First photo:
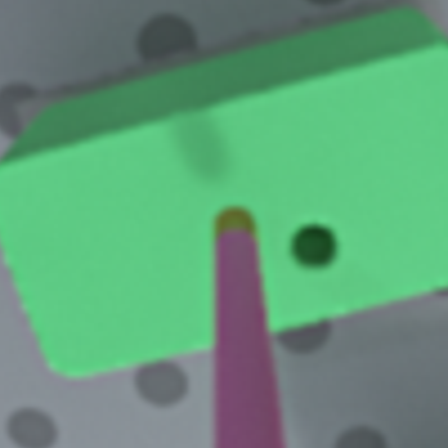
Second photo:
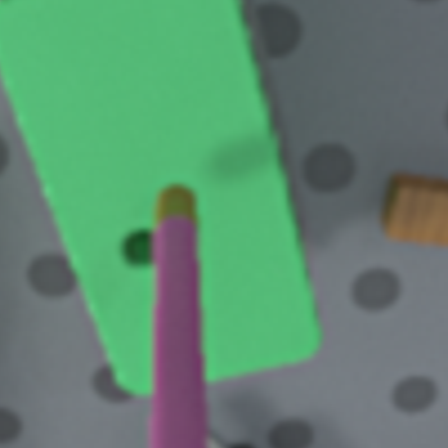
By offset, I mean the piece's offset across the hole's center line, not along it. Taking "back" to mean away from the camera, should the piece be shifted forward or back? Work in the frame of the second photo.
back
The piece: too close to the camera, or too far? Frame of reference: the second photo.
Too close
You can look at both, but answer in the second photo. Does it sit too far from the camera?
No.
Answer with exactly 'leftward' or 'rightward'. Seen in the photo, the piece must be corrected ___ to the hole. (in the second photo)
leftward
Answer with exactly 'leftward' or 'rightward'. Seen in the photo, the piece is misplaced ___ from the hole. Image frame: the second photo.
rightward
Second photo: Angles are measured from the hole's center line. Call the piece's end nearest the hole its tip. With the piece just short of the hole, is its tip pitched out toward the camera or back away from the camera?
Out toward the camera
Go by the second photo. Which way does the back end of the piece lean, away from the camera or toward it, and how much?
Away from the camera, 3.2 degrees.
